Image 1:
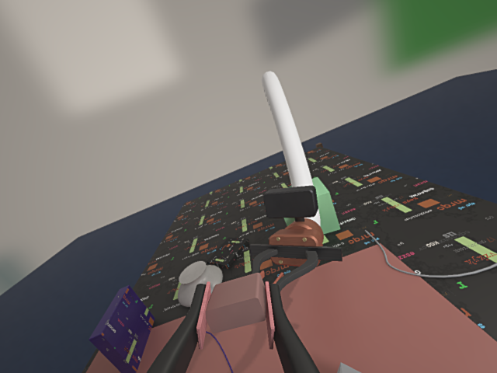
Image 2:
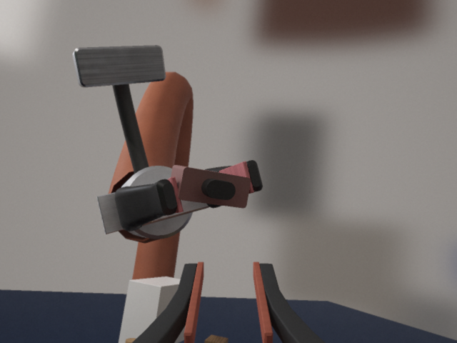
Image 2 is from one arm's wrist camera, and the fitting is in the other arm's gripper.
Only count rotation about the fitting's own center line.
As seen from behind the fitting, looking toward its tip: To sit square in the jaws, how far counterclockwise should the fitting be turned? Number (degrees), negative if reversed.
-21

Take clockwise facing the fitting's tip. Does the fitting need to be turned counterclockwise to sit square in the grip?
Yes

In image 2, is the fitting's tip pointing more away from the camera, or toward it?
Toward
